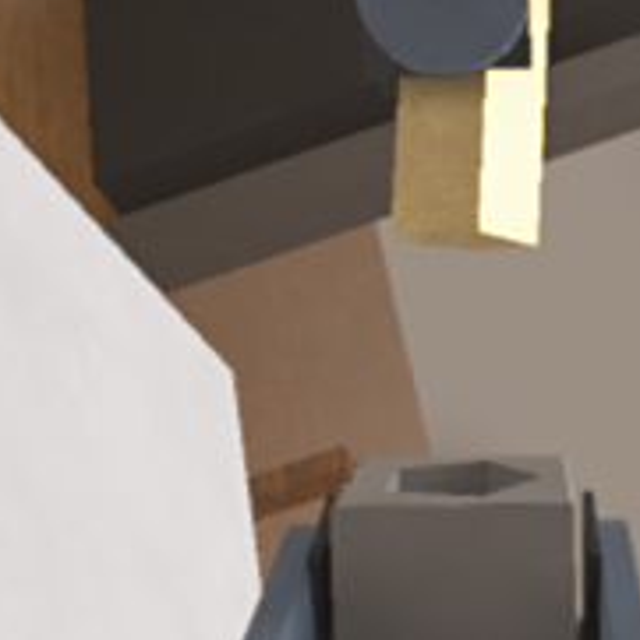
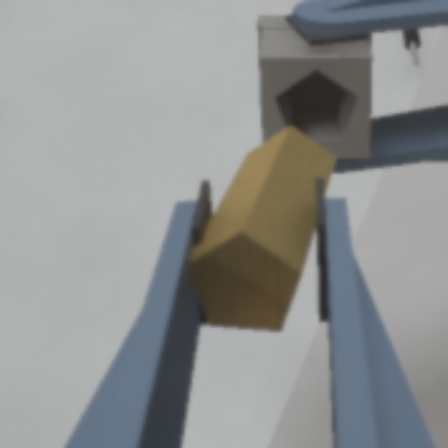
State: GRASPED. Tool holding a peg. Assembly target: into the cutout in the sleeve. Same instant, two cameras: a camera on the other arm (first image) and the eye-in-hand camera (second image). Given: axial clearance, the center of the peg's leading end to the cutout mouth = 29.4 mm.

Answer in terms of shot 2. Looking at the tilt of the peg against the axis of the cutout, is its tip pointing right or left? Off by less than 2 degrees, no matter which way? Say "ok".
right
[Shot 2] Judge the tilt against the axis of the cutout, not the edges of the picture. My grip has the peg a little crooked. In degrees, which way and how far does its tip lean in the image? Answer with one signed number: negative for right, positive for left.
-9.3°
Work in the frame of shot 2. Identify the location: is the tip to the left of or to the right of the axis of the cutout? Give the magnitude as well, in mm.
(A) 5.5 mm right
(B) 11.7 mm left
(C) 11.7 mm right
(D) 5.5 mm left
D
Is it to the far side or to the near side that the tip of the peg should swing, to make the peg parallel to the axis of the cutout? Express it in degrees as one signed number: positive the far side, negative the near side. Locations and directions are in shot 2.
-3.6
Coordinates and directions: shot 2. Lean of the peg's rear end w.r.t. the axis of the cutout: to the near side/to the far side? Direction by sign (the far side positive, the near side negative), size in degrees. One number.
-3.6
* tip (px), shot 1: (458, 240)
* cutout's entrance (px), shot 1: (459, 477)
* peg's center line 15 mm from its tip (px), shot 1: (464, 123)
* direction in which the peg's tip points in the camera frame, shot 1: [-0.05, 1.00, -0.07]
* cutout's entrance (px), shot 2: (316, 109)
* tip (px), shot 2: (291, 169)
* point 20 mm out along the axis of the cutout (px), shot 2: (317, 148)
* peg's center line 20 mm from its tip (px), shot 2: (272, 216)
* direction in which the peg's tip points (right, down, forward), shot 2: [0.14, -0.31, 0.94]
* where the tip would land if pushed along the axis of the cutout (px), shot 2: (293, 108)
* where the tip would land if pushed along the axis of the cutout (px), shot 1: (463, 468)
